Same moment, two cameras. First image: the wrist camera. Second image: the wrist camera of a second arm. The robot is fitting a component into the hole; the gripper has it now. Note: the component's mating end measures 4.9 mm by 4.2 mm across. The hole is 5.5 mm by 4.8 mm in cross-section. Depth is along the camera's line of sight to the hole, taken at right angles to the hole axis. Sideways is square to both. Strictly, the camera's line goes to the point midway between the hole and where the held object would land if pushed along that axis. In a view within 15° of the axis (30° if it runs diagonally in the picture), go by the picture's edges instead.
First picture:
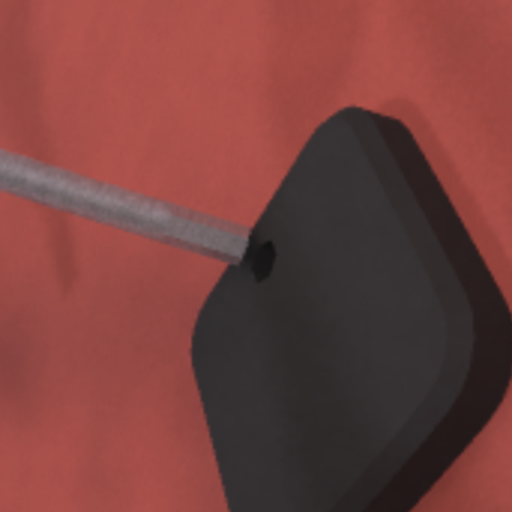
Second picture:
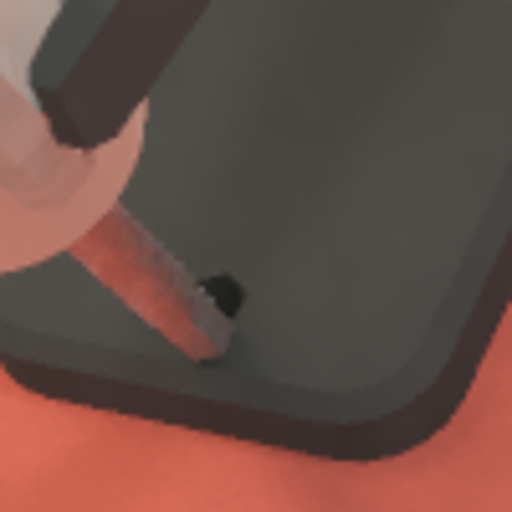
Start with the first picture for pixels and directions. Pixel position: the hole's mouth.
[264, 261]

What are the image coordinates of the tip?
[246, 247]

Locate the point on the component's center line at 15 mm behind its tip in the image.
[127, 210]

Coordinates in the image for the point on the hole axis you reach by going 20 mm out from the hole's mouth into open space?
[111, 222]

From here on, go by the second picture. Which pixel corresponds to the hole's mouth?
[214, 300]

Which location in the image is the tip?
[205, 333]

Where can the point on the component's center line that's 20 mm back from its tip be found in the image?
[125, 256]

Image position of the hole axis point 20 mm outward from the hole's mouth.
[127, 134]

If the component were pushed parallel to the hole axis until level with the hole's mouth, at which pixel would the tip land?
[208, 339]

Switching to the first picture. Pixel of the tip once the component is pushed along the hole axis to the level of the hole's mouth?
[251, 248]

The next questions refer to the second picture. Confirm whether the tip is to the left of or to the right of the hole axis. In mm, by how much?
1.8 mm left

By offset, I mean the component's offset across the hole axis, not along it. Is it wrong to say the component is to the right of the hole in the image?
Yes

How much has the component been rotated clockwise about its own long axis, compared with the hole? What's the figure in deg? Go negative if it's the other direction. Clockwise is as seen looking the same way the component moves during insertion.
0

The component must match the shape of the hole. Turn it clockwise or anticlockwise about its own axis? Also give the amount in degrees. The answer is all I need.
0°

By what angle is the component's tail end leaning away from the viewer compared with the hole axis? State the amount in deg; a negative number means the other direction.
-20

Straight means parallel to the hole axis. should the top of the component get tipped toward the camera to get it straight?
no

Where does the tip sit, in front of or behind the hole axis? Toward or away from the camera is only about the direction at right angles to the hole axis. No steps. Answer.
in front

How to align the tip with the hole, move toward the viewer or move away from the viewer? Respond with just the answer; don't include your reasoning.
away
